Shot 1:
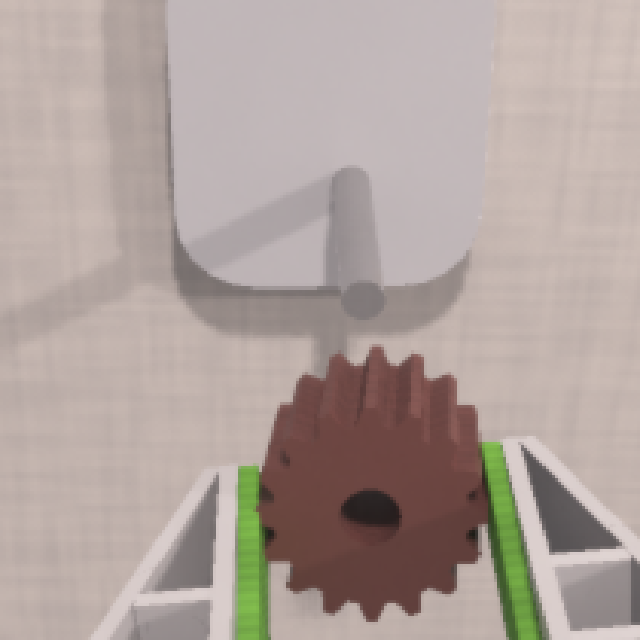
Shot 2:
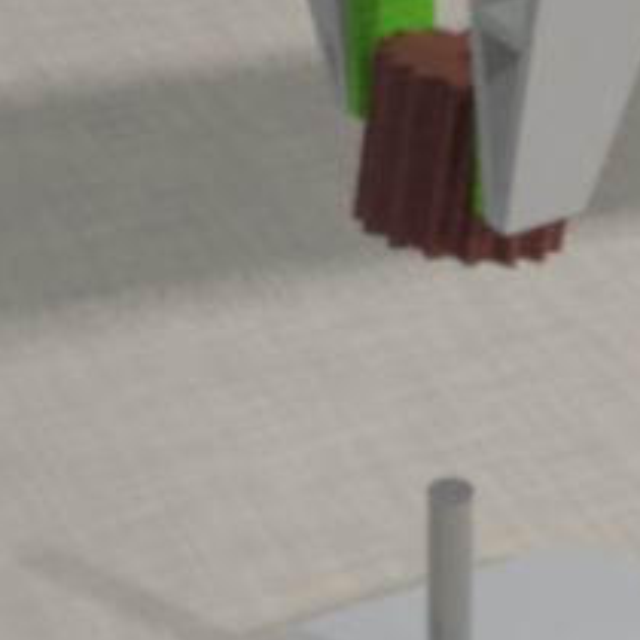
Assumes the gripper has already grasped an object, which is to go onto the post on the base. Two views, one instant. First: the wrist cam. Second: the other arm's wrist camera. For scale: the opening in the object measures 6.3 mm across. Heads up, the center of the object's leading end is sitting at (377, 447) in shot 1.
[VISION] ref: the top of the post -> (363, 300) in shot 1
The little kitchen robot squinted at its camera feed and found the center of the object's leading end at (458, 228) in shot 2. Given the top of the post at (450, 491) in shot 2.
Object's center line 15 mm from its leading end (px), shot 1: (372, 500)
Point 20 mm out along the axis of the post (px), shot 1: (372, 380)
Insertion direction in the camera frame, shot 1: [-0.04, -0.56, 0.83]
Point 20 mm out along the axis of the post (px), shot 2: (451, 350)
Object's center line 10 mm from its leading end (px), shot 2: (471, 142)
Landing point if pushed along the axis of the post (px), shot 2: (456, 487)
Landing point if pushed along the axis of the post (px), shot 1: (361, 294)
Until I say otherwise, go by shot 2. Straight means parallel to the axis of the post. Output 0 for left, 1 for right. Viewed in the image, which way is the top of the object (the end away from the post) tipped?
1
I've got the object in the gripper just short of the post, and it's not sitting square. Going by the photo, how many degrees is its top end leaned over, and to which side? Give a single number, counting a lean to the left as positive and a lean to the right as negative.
-8°
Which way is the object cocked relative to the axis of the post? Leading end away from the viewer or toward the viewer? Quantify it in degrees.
Toward, 11 degrees
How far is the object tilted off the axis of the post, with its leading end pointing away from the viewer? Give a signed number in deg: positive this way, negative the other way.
-11
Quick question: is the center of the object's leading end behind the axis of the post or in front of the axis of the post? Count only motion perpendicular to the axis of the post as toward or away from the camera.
Behind
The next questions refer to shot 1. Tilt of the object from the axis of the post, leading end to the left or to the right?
Right
